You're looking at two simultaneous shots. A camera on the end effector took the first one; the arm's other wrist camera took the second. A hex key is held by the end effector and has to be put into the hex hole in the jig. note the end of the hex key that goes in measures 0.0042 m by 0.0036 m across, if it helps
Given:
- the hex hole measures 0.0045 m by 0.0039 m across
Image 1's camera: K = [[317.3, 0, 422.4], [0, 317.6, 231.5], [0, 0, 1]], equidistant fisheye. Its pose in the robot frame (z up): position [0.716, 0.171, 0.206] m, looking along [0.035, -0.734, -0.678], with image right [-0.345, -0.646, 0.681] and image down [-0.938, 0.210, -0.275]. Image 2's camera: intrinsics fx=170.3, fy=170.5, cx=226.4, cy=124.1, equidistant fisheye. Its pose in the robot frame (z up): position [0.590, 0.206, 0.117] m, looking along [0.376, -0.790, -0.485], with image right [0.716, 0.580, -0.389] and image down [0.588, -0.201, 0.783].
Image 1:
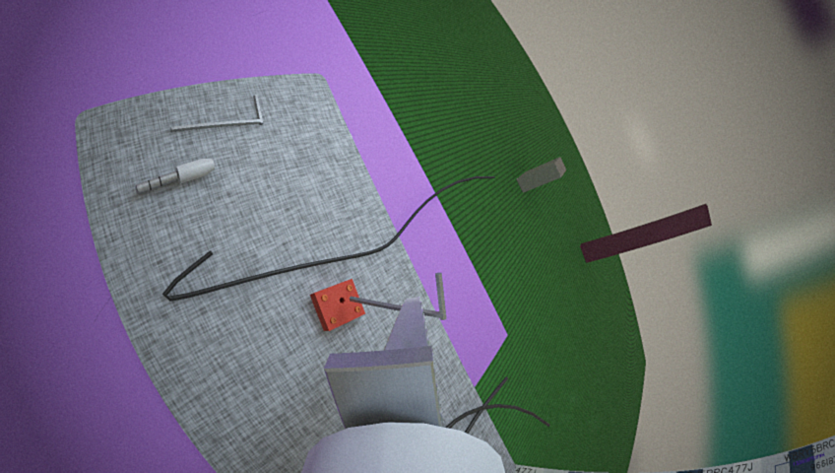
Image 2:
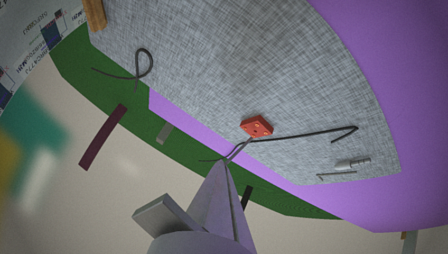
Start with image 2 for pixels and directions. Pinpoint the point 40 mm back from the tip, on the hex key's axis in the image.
(229, 159)
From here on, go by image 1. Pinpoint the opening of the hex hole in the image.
(342, 300)
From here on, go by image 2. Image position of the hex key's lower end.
(251, 137)
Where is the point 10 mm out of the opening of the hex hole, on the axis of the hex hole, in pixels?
(252, 138)
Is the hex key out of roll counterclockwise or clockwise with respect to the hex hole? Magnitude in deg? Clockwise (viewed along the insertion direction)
Unclear from this view: somewhere between 34.0° clockwise and 9.0° counterclockwise. I'd look again from closer, or from another side.
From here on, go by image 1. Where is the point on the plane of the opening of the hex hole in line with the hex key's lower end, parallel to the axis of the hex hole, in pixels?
(344, 300)
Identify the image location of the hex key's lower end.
(350, 298)
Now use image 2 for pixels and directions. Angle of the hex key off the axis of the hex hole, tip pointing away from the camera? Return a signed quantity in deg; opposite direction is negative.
+4.0
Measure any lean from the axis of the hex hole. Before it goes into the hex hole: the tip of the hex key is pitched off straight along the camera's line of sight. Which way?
Away from the lens
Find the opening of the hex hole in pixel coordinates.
(255, 131)
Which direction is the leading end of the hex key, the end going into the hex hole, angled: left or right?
right
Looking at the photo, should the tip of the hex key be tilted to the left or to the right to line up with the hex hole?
To the left.
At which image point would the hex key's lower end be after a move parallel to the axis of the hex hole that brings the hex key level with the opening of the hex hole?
(254, 131)
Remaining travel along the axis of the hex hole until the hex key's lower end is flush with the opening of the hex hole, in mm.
9.5 mm
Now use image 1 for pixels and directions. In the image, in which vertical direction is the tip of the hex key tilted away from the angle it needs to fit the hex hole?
Up
